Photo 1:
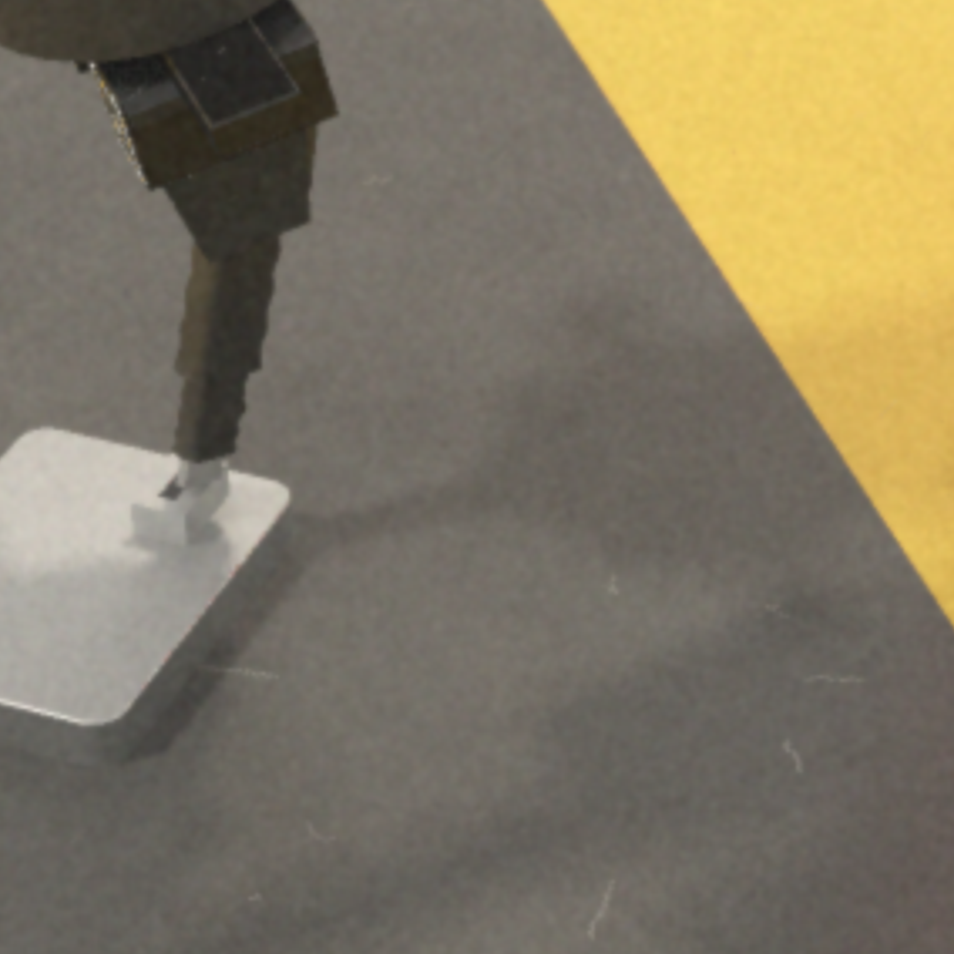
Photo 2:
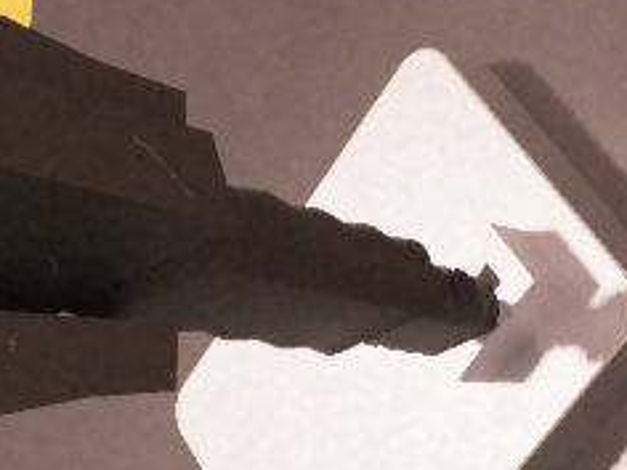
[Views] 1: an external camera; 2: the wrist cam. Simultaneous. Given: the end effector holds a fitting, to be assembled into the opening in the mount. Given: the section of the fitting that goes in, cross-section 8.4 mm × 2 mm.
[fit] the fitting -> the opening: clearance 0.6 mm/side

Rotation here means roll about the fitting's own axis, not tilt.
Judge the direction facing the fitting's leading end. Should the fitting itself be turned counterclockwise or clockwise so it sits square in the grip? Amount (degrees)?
23° counterclockwise

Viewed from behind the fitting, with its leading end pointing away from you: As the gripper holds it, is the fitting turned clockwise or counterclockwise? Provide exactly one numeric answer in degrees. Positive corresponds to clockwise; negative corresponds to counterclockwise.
-23

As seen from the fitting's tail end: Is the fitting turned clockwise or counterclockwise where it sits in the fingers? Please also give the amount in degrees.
23° counterclockwise
